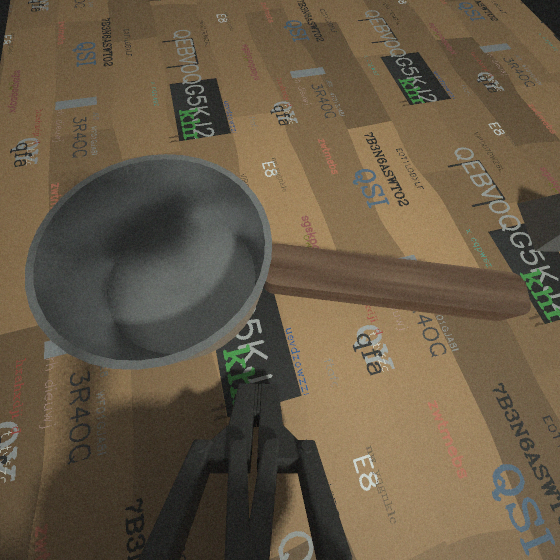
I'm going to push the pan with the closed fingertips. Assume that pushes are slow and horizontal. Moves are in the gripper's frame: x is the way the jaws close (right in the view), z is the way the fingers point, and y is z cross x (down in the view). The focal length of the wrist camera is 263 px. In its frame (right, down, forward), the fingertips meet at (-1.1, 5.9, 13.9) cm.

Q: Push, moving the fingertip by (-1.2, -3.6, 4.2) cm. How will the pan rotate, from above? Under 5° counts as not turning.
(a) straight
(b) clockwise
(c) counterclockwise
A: c

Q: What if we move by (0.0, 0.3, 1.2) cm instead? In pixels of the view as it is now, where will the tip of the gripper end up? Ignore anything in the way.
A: (259, 377)
